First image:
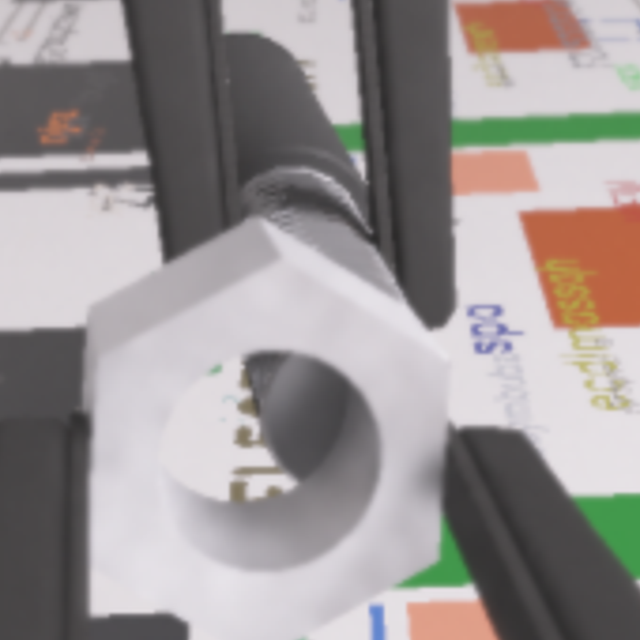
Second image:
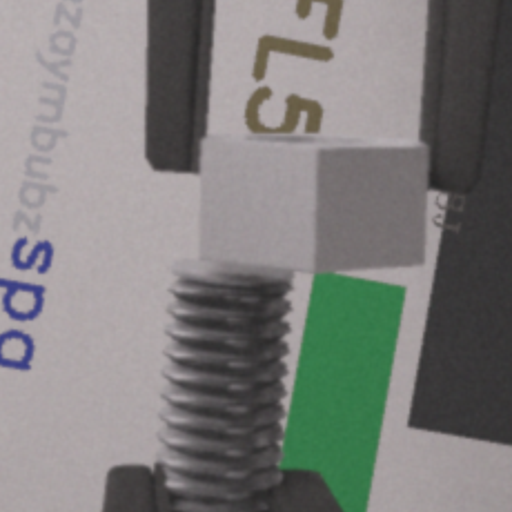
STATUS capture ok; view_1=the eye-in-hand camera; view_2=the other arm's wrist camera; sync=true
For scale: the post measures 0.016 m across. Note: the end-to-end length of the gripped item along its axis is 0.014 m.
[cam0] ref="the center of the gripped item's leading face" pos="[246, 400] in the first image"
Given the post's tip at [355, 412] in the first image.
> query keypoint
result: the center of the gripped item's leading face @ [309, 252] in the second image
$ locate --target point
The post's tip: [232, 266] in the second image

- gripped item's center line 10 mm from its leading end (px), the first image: [264, 444]
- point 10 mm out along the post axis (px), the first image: [373, 461]
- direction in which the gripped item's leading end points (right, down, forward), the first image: [-0.17, -0.06, 0.98]
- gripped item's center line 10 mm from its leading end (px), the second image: [311, 169]
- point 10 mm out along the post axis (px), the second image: [237, 184]
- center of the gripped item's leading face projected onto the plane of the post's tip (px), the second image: [307, 273]
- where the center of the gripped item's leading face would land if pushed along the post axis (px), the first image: [243, 388]
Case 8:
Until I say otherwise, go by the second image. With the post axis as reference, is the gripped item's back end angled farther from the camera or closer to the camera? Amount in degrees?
3° closer
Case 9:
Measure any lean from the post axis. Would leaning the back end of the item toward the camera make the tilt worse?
Yes
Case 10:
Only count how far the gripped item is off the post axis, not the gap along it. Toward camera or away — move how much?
2 mm away from the camera.
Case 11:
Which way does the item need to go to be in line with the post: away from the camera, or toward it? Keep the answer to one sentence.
It needs to go away from the camera.
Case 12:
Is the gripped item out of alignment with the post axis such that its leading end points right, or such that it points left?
right
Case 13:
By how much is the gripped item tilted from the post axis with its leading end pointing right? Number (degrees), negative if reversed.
3
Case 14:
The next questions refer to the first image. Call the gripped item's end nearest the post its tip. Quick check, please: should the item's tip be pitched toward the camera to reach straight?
Yes
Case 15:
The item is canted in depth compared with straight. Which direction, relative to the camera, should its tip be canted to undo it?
Toward the camera
